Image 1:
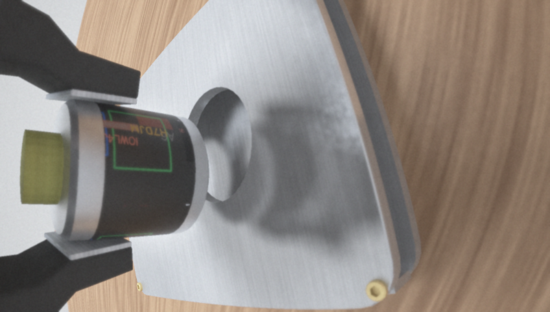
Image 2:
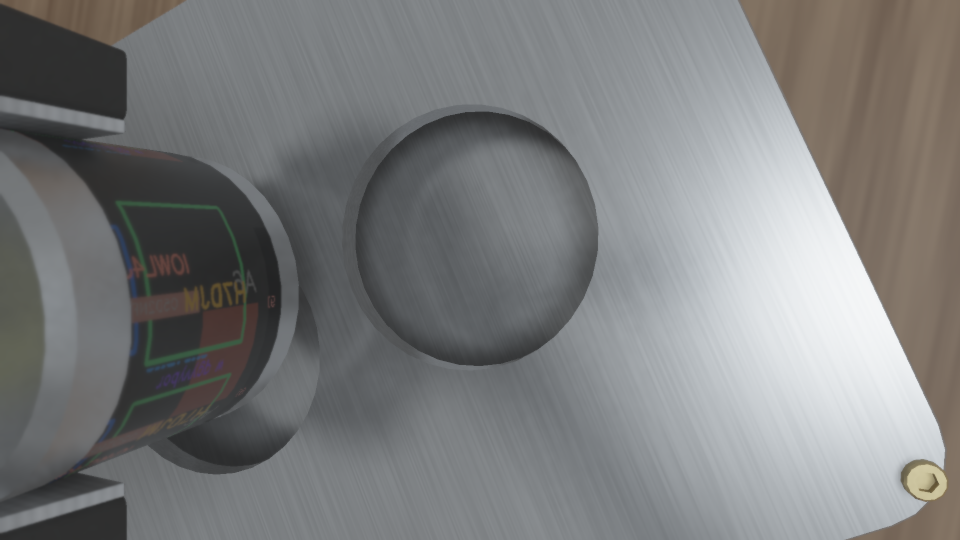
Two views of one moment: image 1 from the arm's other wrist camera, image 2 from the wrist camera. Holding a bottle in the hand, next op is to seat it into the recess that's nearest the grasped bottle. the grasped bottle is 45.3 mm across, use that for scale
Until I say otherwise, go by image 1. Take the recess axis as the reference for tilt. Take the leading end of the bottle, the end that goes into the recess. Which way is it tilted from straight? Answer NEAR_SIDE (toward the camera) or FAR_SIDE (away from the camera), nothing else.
FAR_SIDE
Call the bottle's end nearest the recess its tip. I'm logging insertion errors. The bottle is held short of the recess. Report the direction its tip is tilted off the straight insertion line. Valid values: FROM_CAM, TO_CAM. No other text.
FROM_CAM
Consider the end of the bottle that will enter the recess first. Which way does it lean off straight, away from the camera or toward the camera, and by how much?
Away from the camera, 3°
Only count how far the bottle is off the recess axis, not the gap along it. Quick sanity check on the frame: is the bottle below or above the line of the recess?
Below
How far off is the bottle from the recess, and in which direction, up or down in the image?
12.4 mm down
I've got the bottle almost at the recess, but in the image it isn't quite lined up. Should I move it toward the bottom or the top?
top
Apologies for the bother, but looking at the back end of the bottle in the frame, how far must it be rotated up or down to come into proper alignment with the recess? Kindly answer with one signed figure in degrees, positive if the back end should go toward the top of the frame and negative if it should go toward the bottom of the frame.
-3°
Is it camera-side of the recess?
No.
